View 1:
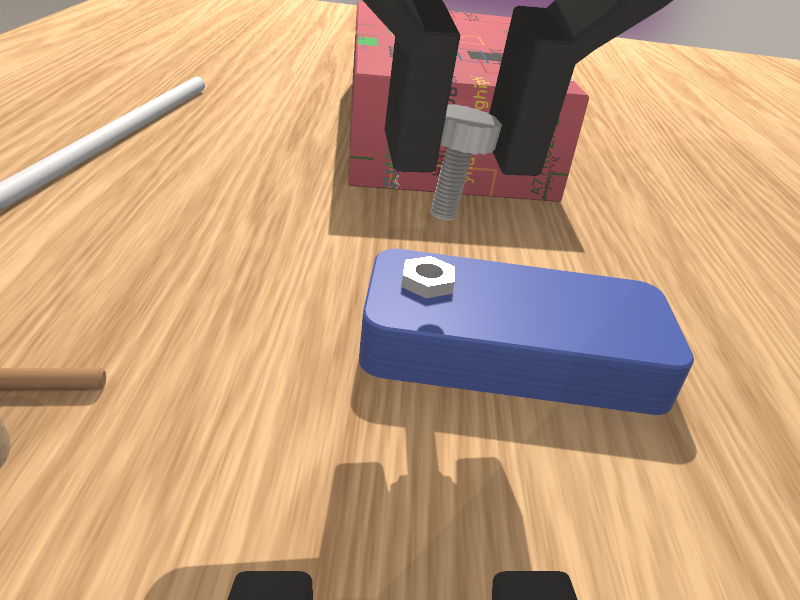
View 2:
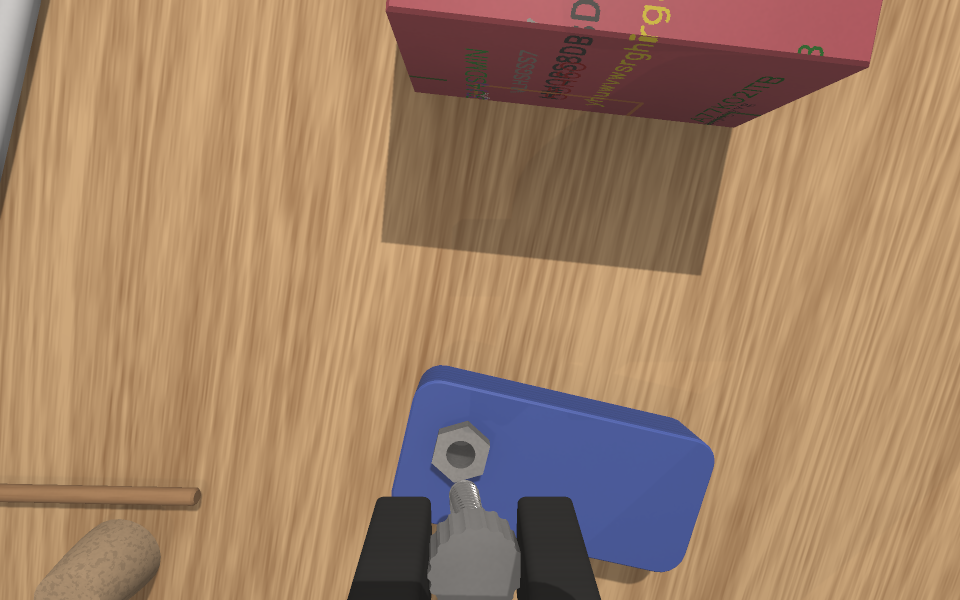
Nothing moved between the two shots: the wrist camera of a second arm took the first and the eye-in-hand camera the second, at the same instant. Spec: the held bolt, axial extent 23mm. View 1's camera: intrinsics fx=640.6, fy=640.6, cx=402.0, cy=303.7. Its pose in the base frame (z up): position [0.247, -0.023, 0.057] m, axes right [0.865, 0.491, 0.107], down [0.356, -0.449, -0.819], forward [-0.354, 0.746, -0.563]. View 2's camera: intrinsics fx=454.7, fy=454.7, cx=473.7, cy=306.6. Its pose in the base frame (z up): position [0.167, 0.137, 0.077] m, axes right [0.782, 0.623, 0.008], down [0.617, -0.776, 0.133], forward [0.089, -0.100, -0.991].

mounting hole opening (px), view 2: [460, 454]

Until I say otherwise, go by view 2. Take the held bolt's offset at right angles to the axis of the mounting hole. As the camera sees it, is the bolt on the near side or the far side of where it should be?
the far side

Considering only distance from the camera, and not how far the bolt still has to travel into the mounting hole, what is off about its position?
It is too far from the camera
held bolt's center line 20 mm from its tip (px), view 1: [464, 128]
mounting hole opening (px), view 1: [429, 270]
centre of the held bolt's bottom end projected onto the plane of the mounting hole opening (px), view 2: [464, 457]

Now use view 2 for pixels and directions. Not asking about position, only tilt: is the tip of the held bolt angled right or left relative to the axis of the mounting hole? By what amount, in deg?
left, 5°

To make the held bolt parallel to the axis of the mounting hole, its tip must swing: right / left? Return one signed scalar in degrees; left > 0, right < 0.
-5
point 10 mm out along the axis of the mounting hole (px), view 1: [435, 233]
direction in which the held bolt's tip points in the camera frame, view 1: [-0.20, 0.83, 0.53]
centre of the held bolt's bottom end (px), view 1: [442, 214]
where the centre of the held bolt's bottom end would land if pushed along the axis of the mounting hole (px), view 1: [433, 272]
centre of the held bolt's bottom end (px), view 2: [463, 493]

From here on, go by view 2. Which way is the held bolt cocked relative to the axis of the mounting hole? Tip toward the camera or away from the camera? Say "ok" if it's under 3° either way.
ok

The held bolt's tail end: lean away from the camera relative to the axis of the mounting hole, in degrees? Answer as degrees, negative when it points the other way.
-1
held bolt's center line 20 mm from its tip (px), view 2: [474, 560]
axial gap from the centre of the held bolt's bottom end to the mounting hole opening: 15 mm

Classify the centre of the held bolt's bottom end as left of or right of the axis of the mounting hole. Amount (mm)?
right, 1 mm

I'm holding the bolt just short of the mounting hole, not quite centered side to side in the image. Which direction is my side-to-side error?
Rightward.
